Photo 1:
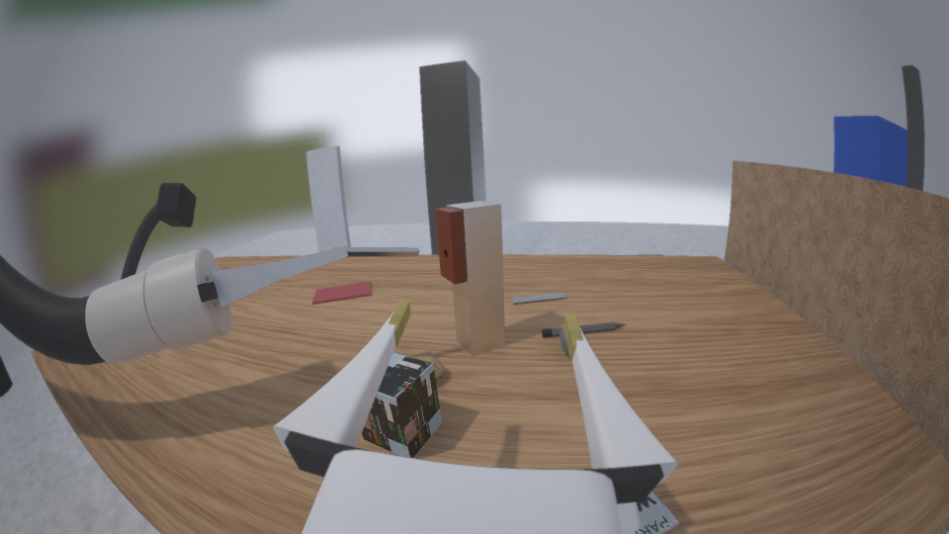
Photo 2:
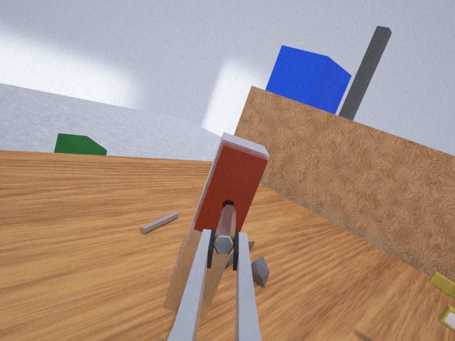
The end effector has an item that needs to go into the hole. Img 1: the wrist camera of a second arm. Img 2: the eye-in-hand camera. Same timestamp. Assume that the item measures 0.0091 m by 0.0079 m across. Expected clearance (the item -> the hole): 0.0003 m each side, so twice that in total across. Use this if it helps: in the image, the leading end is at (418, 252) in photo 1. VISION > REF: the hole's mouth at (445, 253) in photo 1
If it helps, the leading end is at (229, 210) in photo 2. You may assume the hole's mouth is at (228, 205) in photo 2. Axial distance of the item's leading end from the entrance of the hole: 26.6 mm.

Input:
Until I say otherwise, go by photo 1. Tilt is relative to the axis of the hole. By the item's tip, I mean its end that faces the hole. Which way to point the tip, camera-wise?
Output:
Away from the camera.

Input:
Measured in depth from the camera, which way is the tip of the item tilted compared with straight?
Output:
Toward the camera

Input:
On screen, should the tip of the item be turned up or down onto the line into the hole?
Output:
up

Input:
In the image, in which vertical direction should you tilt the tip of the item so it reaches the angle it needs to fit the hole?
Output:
Up
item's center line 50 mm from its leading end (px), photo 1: (362, 251)
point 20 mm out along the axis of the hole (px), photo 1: (425, 257)
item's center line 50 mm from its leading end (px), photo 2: (226, 229)
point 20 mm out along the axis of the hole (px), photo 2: (228, 216)
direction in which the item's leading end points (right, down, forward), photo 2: [0.04, -0.06, 1.00]
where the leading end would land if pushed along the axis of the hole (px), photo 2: (229, 197)
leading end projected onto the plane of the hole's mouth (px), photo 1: (444, 247)

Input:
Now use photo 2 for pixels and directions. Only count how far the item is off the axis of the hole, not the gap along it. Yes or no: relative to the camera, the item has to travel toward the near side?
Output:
No
